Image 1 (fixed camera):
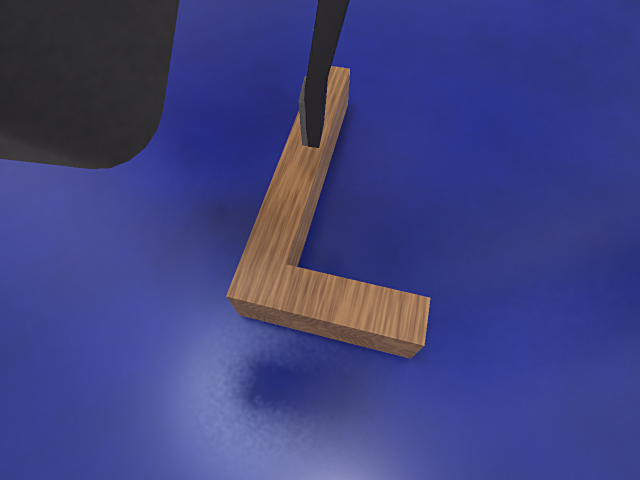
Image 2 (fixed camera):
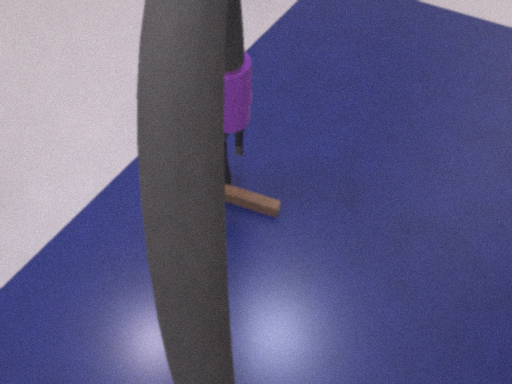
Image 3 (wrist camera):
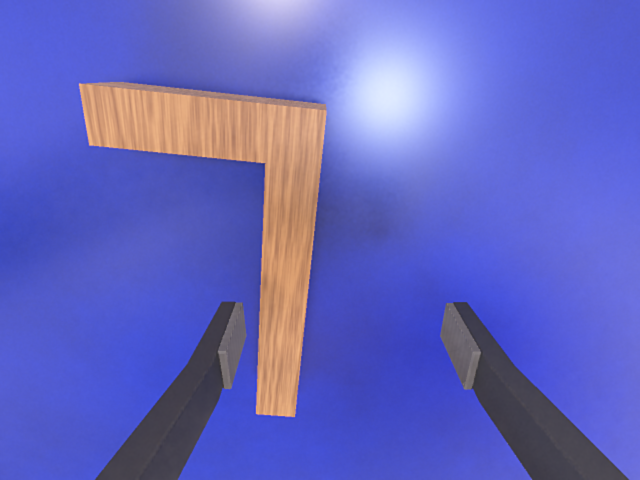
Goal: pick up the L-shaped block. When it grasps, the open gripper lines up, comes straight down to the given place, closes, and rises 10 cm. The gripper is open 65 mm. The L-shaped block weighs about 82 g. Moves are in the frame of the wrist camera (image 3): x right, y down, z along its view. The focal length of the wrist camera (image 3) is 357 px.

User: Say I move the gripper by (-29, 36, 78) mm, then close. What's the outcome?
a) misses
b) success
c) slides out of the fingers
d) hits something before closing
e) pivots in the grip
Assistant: b

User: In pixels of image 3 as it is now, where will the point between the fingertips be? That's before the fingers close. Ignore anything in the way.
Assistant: (281, 352)

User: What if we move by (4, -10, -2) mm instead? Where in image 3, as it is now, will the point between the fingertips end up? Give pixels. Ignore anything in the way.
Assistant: (355, 287)

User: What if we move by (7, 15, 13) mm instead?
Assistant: (360, 350)
